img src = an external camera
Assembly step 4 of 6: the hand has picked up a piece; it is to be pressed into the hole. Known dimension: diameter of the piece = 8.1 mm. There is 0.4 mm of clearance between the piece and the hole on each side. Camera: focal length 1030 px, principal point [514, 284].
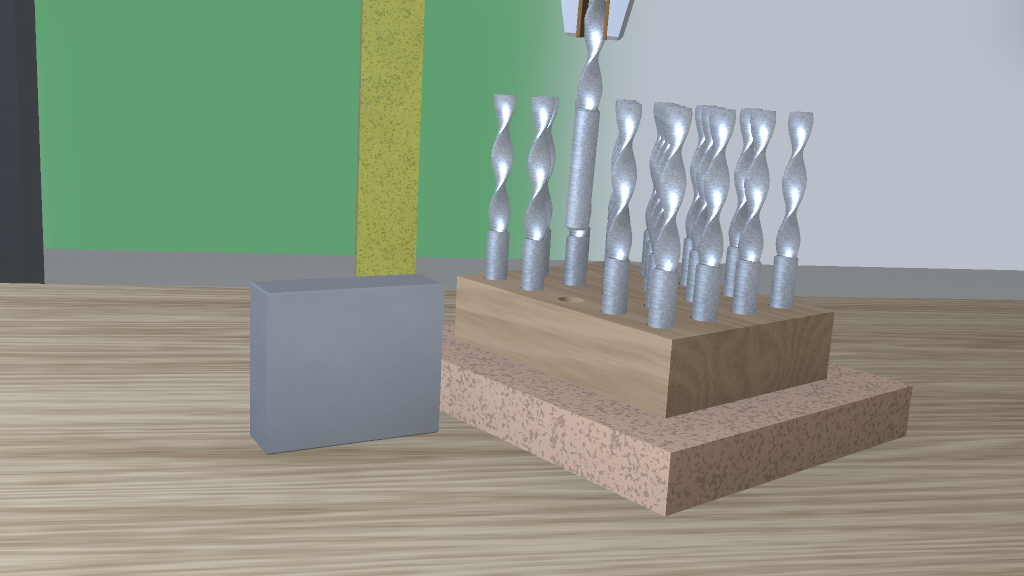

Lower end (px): [576, 228]
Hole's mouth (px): [571, 299]
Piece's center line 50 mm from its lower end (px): [591, 76]
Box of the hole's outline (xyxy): [558, 296, 584, 302]
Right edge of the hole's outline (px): [584, 300]
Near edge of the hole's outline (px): [571, 302]
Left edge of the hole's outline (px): [558, 298]
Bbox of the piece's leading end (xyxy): [566, 226, 586, 230]
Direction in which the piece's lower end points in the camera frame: [-0.08, 0.96, 0.26]
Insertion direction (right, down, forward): [-0.05, 0.98, 0.19]
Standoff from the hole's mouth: 24.3 mm
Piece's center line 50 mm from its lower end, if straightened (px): [586, 76]
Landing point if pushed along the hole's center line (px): [571, 299]
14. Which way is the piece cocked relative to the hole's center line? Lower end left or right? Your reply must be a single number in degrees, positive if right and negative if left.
-2
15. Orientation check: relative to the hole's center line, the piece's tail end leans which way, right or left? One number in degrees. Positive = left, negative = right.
-2
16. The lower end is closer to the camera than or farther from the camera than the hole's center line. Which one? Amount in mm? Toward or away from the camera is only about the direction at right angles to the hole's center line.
Farther, 0.8 mm
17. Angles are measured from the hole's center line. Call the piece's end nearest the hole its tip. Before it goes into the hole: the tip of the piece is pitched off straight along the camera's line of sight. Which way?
Away from the lens
